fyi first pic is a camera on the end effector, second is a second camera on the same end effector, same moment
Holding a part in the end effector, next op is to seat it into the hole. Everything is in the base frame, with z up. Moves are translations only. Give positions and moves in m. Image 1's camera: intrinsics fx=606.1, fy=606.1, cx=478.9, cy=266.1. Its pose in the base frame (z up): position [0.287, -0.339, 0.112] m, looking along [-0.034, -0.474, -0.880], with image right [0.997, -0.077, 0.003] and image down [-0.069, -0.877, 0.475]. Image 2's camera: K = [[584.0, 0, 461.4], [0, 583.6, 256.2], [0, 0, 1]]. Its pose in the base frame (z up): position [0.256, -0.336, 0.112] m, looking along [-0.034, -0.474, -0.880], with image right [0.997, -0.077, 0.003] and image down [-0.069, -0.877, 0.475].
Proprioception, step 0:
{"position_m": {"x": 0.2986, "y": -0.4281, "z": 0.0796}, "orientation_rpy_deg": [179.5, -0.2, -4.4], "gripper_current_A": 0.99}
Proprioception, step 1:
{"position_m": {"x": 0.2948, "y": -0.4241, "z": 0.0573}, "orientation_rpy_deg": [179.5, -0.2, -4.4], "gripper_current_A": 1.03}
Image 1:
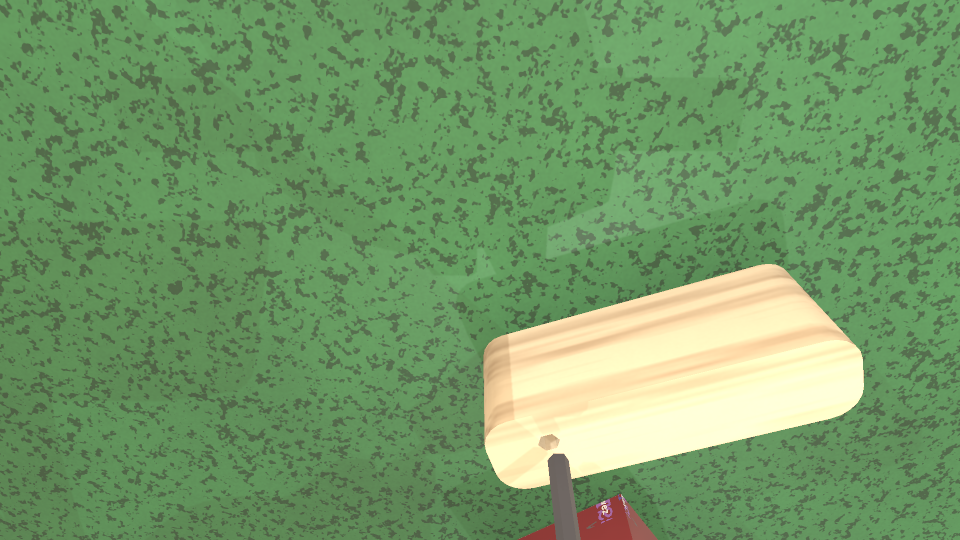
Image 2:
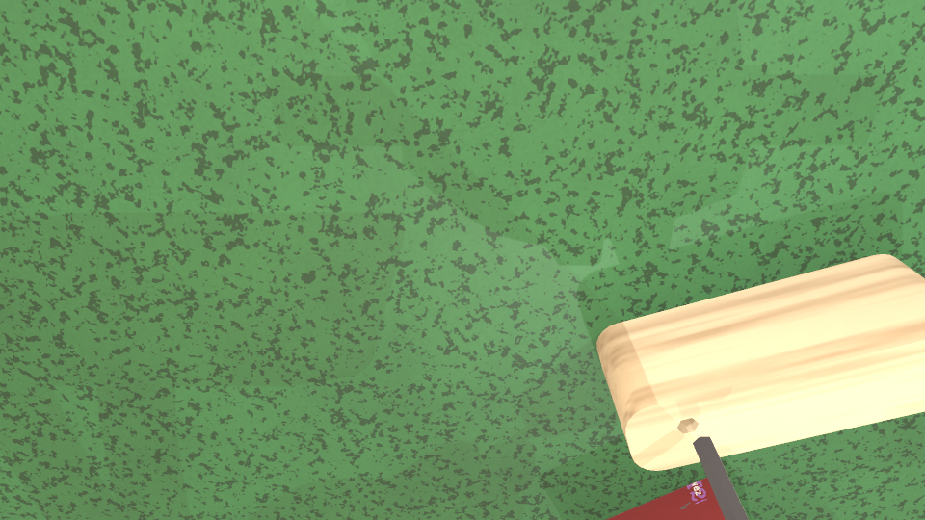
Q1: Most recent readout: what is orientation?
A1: [179.5, -0.2, -4.4]
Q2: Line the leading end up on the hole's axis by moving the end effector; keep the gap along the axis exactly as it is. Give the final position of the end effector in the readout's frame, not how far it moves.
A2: {"x": 0.2936, "y": -0.4244, "z": 0.0573}
